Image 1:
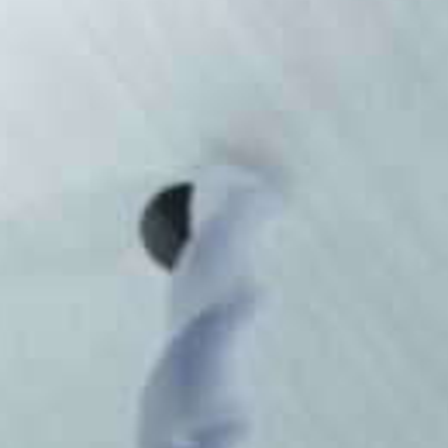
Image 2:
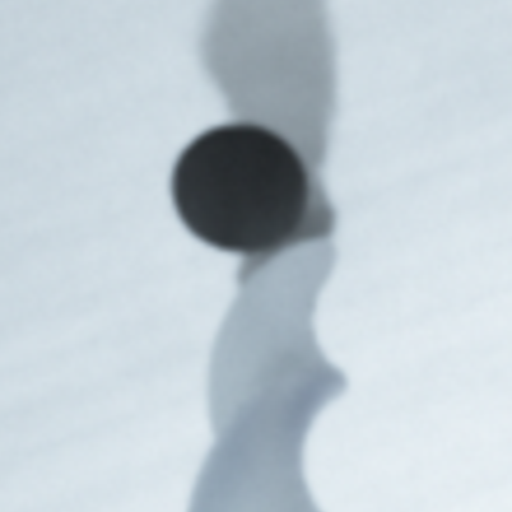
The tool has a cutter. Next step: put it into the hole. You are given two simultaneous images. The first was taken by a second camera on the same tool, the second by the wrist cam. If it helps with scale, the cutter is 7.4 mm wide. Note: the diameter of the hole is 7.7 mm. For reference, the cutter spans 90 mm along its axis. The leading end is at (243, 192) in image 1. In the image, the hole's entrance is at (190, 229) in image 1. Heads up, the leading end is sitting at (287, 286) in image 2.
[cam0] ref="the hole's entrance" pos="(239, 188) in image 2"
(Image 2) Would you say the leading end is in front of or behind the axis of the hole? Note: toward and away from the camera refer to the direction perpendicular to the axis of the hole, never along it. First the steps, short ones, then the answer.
Image 2: leading end at (287, 286), hole at (239, 188)
Image 1: leading end at (243, 192), hole at (190, 229)
Let g be the gap along the axis, d the offset away from image 2's camera, and s the offset to the right in image 2
s ≈ 3.7 mm
In image 2 it looks 4.6 mm out along the axis: 0.36 g + 0.93 d - 0.03 s = 4.6
In image 1 it looks -3.4 mm out along the axis: 0.39 g - 0.18 d - 0.9 s = -3.4
Solving: g = 1.8 mm, d = 4.4 mm
So: Behind
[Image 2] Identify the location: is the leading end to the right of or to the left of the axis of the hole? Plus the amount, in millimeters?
Right, 3.7 mm
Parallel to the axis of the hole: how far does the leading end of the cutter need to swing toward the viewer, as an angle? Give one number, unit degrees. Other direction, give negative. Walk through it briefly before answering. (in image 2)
If it were straight, the cutter would be seen about 22° from end-on
It's seen about 21° from end-on
Its tail end leans 22 - 21 = 1° toward the viewer, so its leading end points away from the viewer
So: 1
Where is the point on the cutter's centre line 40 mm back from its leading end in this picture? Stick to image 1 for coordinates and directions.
(198, 425)
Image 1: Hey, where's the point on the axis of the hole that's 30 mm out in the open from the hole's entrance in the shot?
(161, 410)
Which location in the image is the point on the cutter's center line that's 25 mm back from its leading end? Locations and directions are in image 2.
(269, 472)
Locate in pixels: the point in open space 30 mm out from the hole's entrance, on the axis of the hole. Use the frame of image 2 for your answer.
(187, 410)
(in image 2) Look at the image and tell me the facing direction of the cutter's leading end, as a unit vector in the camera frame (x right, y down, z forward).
[0.04, -0.24, 0.97]
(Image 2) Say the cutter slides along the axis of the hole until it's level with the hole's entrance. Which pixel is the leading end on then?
(289, 273)
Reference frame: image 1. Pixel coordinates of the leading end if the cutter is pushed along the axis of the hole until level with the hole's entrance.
(244, 182)
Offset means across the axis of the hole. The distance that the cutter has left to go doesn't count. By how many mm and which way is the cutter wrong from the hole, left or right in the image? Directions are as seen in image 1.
3.6 mm right
